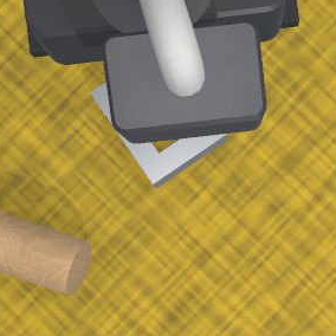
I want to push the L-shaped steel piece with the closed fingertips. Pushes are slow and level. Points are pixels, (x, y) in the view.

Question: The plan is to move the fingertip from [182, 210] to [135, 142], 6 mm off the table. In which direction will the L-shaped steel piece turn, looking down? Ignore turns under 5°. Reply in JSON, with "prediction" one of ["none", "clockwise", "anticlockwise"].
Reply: {"prediction": "clockwise"}
